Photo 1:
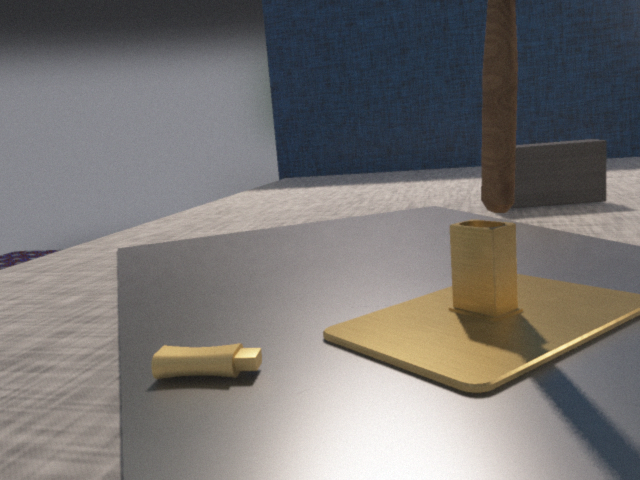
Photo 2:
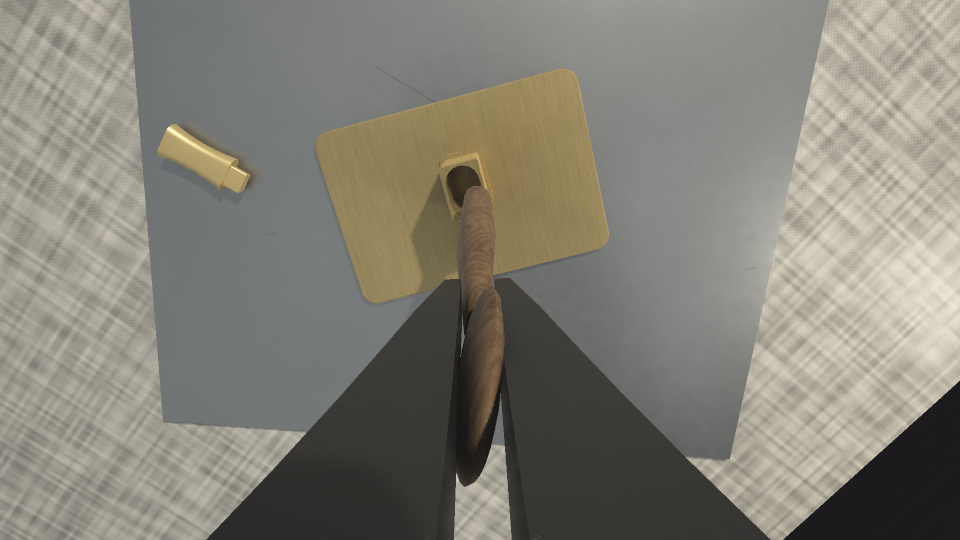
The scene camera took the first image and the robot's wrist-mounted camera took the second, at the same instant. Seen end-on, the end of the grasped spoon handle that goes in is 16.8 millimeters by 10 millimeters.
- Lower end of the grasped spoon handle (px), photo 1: (497, 210)
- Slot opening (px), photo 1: (482, 223)
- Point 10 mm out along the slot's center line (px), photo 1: (481, 200)
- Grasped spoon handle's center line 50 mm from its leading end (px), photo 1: (499, 85)
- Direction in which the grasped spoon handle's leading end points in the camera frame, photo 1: [0.05, 0.97, 0.23]
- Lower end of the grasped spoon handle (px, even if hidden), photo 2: (475, 205)
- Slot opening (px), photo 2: (464, 191)
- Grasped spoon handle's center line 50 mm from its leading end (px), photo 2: (475, 239)
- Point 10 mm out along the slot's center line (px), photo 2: (464, 194)
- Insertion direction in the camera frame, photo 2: [0.00, -0.26, 0.96]
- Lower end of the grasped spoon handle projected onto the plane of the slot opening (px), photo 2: (475, 203)
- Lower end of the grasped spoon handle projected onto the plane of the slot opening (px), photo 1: (497, 223)
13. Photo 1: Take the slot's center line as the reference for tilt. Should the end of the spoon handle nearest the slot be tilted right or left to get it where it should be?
right
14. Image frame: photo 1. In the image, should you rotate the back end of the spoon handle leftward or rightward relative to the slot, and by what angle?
Leftward, 3°
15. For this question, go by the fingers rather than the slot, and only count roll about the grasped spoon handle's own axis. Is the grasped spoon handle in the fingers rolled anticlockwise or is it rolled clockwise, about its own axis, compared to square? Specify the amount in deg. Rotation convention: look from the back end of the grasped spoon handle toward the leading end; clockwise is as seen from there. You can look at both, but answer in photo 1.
Clockwise, 13 deg
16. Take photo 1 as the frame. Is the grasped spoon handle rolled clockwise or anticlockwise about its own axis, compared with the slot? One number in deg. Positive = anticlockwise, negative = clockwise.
-26
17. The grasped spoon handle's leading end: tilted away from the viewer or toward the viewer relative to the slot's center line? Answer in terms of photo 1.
Away
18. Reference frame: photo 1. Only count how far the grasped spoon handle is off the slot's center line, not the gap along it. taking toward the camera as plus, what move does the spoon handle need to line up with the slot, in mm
-1.2 mm
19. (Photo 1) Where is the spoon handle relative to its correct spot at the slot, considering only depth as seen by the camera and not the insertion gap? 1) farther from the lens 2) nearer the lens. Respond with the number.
2
